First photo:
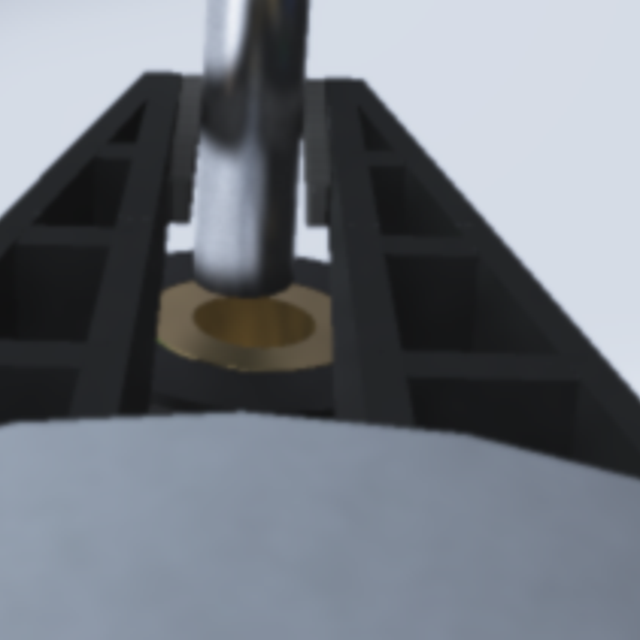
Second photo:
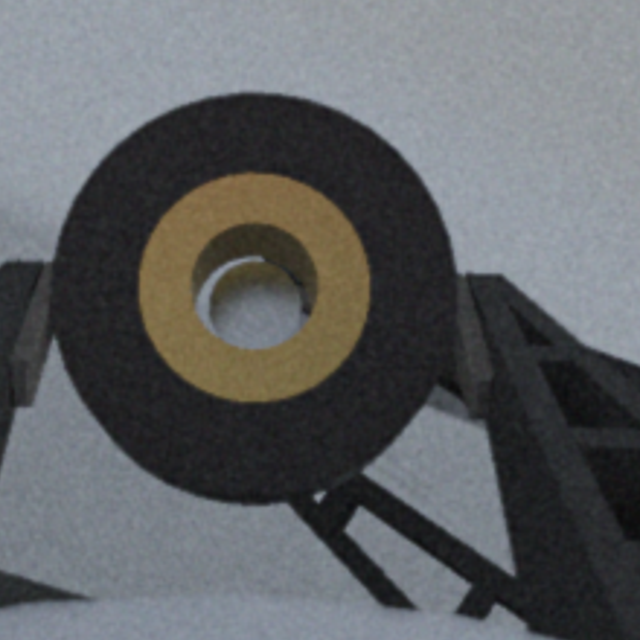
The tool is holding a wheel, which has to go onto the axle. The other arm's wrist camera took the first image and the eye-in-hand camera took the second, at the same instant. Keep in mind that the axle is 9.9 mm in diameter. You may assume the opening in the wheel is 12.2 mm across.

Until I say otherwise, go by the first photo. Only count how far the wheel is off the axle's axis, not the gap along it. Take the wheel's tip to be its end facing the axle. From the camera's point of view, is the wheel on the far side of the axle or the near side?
The near side

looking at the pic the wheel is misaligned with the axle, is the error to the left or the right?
to the right

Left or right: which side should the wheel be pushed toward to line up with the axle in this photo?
left

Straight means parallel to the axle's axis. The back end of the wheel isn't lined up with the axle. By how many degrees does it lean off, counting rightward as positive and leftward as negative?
-2°

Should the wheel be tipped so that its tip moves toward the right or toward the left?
Its tip should move toward the left.

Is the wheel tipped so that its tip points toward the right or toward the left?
Its tip points toward the right.
